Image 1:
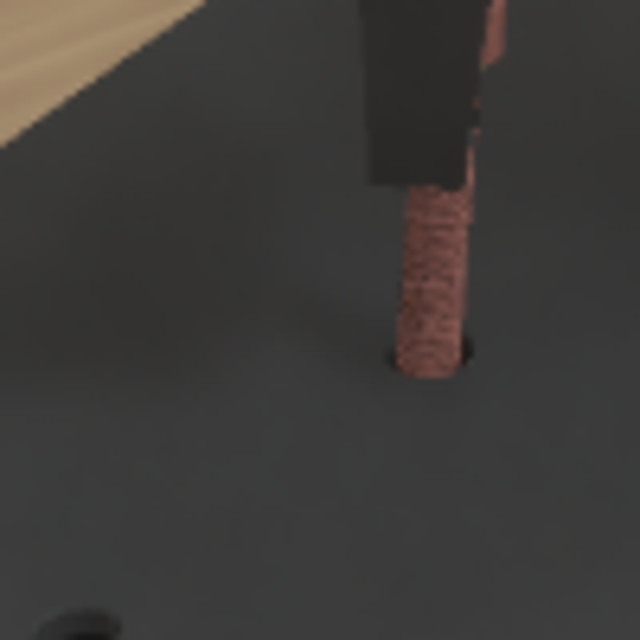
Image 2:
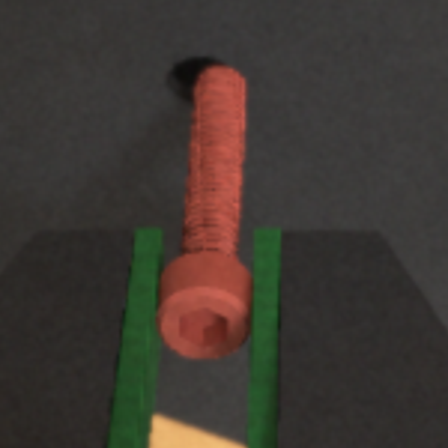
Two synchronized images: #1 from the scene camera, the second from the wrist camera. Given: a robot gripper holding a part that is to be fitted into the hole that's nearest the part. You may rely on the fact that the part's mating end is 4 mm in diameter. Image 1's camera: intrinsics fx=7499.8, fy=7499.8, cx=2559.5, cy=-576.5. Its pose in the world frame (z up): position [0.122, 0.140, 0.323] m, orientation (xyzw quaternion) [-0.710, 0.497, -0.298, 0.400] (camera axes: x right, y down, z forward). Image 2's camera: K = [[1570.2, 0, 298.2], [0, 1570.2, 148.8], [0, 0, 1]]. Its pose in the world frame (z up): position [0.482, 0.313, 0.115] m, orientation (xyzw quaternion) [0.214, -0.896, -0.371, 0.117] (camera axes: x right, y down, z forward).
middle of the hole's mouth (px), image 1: (431, 352)
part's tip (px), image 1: (427, 362)
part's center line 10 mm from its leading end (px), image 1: (437, 231)
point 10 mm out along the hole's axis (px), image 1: (412, 226)
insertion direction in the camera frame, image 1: [-0.02, 0.86, 0.50]
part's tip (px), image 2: (221, 86)
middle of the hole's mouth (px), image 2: (199, 82)
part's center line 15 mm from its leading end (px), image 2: (212, 204)
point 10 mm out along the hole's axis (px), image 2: (200, 175)
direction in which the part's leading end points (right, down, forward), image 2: [0.00, -0.59, 0.81]
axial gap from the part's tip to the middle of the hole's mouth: 0 mm
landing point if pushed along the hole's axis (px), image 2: (221, 82)
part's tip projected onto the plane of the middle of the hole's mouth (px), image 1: (427, 368)
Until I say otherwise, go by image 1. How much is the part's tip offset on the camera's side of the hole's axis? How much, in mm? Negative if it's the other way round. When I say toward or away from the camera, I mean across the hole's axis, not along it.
2
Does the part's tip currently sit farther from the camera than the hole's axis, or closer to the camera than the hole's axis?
closer
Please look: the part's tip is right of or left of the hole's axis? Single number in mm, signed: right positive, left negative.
0
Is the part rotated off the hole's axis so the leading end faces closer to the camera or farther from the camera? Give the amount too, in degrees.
1° closer
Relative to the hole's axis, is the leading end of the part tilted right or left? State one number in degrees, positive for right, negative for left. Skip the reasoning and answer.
-10
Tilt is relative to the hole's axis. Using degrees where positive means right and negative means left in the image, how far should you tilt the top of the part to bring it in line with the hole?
-10°
